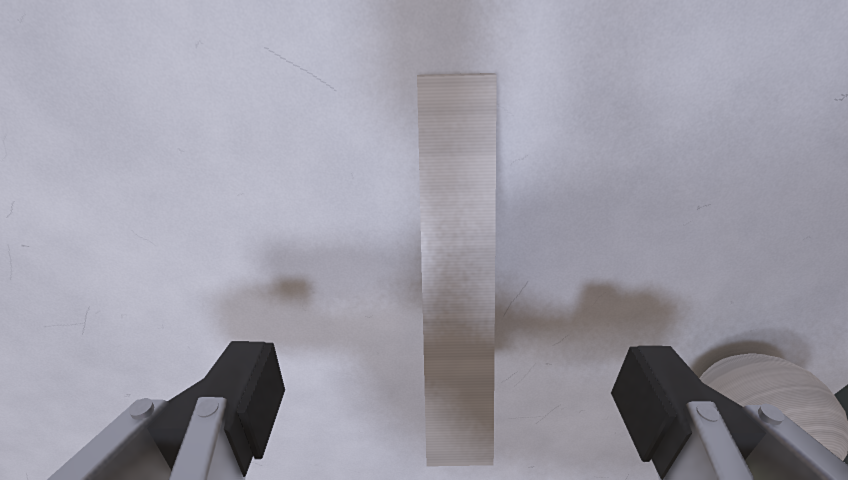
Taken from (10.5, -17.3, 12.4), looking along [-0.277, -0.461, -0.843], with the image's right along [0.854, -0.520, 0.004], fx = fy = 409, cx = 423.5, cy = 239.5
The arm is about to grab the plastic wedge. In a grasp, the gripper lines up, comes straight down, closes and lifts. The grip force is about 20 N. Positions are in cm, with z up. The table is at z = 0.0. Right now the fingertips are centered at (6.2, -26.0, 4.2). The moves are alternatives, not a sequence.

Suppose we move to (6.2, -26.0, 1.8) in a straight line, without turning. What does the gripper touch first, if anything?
Nothing

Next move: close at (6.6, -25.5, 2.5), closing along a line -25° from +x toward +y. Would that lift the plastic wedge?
Yes

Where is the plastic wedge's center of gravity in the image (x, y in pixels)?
(455, 308)

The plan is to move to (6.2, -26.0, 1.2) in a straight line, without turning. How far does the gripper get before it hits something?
All the way

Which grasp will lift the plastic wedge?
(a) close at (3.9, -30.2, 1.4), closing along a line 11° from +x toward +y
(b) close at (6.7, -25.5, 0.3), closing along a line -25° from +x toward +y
(b)

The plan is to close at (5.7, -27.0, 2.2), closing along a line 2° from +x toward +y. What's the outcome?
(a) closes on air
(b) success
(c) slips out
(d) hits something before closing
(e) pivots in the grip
b
